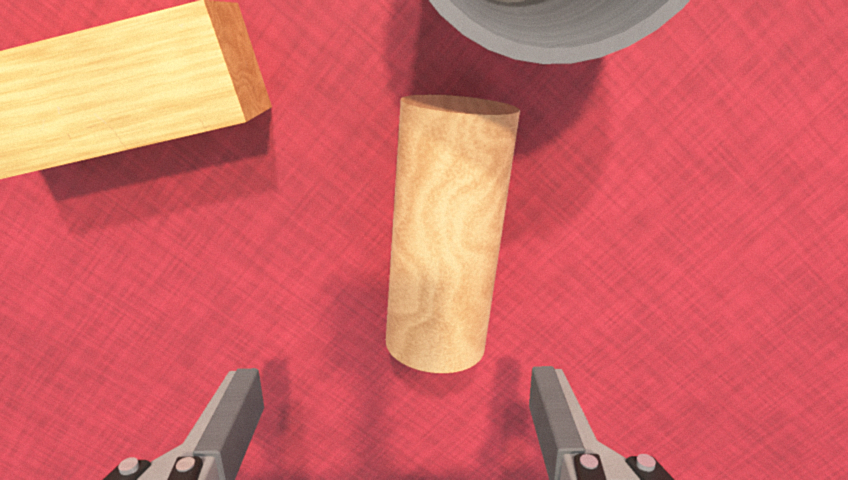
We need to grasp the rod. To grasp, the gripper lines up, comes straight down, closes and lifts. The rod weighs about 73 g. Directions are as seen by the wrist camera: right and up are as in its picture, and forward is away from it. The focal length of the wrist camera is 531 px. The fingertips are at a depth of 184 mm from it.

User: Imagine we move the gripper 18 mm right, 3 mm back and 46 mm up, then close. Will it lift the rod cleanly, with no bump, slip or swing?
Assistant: No.

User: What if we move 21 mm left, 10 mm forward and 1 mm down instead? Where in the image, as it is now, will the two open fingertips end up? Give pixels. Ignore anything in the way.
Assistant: (213, 383) and (467, 381)
